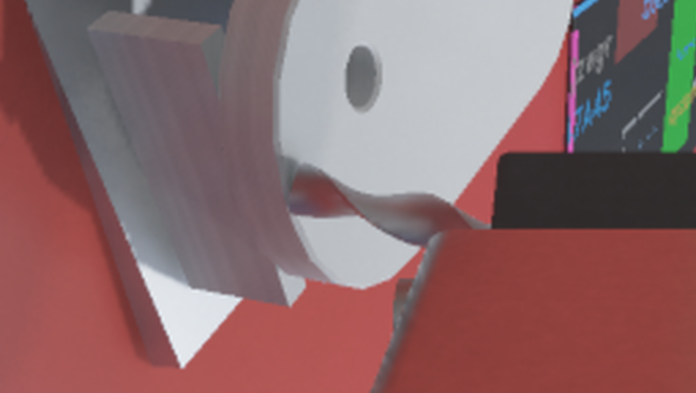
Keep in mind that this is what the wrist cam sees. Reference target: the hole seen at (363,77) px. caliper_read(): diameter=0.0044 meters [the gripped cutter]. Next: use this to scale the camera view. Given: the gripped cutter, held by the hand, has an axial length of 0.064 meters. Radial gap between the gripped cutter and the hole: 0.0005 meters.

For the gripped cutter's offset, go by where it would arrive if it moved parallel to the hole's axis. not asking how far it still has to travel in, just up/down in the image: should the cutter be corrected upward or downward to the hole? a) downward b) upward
b
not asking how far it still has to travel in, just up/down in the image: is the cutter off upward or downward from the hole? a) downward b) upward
a
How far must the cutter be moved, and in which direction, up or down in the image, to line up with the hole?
10 mm up
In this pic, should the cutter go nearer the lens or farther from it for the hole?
Farther
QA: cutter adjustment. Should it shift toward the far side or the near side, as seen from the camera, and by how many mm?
Far side, 9 mm
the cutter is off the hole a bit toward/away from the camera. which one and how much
toward, 9 mm
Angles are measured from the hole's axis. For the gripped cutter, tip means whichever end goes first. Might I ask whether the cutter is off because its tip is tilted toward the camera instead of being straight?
Yes
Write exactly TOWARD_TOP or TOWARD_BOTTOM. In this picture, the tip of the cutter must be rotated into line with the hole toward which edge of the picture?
TOWARD_BOTTOM
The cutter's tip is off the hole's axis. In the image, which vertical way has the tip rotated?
Up
